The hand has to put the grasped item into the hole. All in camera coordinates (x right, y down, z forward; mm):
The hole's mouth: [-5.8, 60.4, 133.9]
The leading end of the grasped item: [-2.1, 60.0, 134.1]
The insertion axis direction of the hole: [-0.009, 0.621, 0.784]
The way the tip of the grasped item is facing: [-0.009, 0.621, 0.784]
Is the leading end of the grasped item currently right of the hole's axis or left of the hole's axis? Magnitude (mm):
right, 4 mm
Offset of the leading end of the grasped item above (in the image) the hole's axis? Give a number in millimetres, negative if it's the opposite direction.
0
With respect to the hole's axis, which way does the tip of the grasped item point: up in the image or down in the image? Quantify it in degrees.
0 degrees
